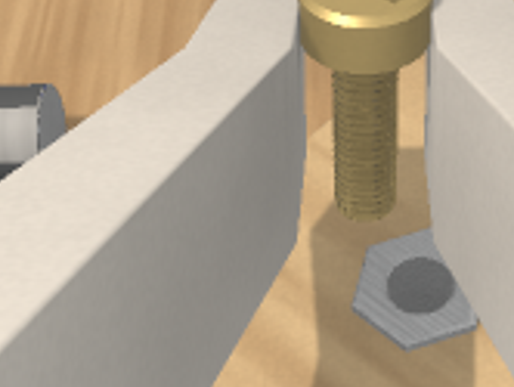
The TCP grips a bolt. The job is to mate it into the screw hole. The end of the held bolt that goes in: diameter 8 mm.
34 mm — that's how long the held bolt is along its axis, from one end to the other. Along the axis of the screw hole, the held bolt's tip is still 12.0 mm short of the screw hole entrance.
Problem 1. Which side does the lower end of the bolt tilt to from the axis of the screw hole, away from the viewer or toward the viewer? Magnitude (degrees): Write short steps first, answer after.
If it were straight, the bolt would be seen about 39° from end-on
It's seen about 46° from end-on
Its back end leans 46 - 39 = 7° away from the viewer, so its lower end points toward the viewer
Answer: Toward, 7°
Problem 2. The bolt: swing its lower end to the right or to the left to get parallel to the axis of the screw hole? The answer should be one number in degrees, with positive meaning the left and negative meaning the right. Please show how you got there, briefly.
Lower end at (365, 201)
30 mm back along its center line: (365, 10)
If it were straight, that would be at (344, 32)
The difference has a component of 22.9 px to the right
At about 8.9 px/mm, that's 22.9 / 8.9 = 2.6 mm
Its back end leans asin(2.6 / 30) = 5° that way, so its lower end points to the left
Answer: -5
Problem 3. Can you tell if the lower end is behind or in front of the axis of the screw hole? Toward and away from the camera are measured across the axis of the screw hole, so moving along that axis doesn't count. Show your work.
Lower end at (365, 201), screw hole at (419, 282)
Gap along the axis ≈ 12.0 mm
Pushed straight in, it lands at (372, 257)
Its miss has a component of 29.3 px away from the viewer
Scale that way ≈ 6.31 px/mm
Offset = 29.3 / 6.31 = 4.6 mm
Answer: Behind
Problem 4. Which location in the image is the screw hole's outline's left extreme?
(386, 285)
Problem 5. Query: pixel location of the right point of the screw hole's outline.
(453, 278)
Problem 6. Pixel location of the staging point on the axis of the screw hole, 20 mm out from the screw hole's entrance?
(411, 185)
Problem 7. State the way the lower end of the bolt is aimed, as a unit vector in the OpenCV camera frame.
[0.00, 0.82, 0.57]
